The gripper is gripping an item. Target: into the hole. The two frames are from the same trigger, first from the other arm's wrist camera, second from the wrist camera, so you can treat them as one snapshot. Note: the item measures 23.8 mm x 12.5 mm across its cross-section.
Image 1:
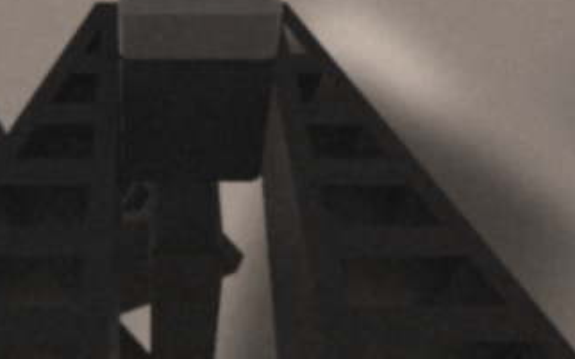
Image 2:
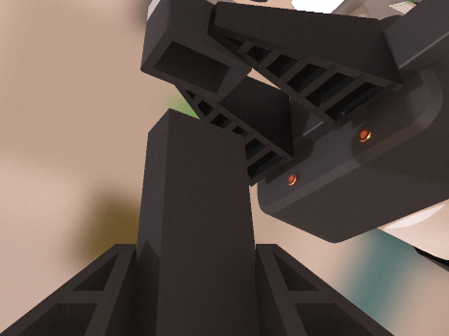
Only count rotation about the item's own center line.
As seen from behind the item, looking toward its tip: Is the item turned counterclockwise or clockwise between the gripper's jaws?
Clockwise
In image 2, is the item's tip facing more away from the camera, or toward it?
Away
